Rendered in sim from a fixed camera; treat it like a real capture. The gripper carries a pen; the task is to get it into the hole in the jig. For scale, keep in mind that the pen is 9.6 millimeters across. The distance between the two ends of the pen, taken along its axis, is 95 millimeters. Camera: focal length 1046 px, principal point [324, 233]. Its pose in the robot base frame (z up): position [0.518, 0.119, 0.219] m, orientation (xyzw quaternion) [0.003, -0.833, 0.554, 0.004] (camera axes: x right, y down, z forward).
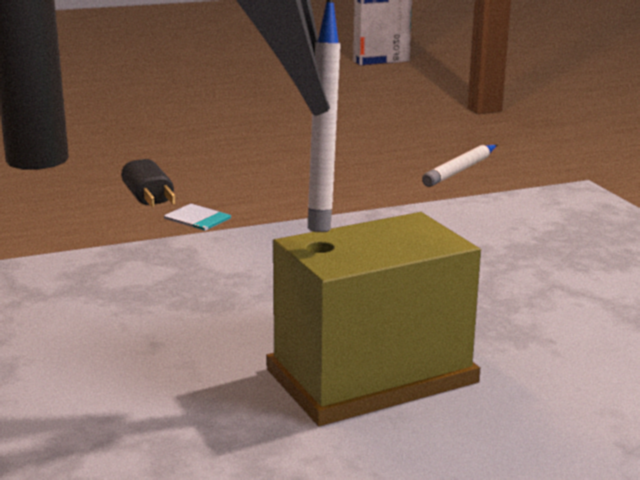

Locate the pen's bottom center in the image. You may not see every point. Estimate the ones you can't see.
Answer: [318, 230]
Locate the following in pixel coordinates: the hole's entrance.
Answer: [319, 247]
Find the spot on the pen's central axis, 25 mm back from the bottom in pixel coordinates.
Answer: [321, 169]
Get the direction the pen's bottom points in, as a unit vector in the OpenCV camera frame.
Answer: [-0.05, 0.98, 0.20]
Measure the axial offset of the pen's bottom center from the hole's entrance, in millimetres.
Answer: 8.7
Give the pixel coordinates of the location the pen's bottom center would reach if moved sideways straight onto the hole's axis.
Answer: [320, 227]
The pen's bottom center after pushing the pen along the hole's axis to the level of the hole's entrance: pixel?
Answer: [318, 250]
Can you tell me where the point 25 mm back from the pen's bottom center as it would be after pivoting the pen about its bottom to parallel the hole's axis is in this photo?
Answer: [319, 172]
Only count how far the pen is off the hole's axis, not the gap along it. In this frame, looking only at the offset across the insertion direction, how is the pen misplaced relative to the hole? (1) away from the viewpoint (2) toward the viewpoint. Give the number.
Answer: 2
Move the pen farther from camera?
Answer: Yes
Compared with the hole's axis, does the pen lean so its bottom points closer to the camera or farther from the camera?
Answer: closer
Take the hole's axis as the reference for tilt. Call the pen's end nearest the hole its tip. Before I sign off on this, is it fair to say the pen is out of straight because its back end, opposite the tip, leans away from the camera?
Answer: Yes
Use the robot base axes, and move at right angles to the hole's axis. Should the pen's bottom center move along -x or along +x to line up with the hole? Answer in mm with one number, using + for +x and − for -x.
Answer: -0.5
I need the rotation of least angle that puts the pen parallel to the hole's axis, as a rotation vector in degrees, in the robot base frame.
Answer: [-11, 2, 0]
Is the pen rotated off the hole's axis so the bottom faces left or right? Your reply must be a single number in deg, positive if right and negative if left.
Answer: -2
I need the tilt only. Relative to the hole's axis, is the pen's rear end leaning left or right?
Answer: right
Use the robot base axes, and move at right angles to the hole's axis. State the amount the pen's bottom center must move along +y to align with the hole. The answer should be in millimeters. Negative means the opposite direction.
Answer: -3.4
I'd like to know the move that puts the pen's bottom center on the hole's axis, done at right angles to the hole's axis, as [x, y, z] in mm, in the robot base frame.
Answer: [-0.5, -3.4, 0.0]
